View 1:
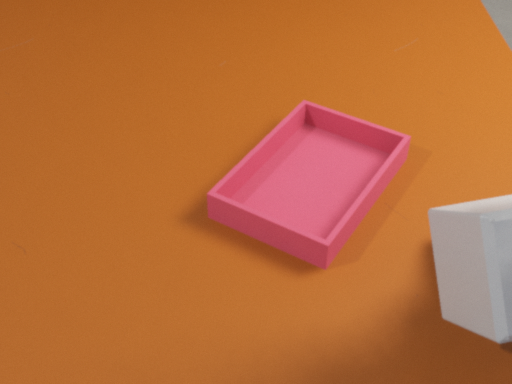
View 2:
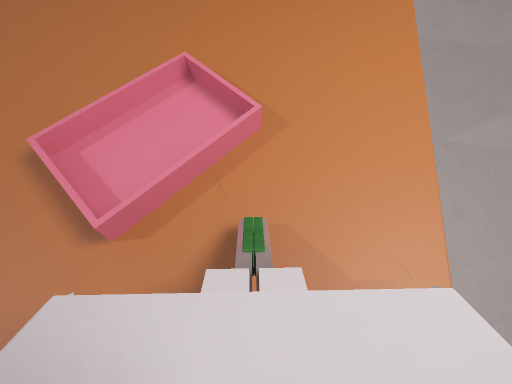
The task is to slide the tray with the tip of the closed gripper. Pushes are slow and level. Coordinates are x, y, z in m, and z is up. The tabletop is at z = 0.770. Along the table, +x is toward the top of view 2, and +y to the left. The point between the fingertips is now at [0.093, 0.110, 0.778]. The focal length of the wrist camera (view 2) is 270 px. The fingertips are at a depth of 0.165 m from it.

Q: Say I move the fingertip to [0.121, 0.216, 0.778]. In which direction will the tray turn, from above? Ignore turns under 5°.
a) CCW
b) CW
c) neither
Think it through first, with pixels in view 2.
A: The push goes from [253, 228] to [93, 187].
In view 2, it goes mostly left.
The center of mass is at [155, 136].
The push's line passes below the center of mass.
Pushing left, below the center of mass, turns it clockwise.
Answer: b
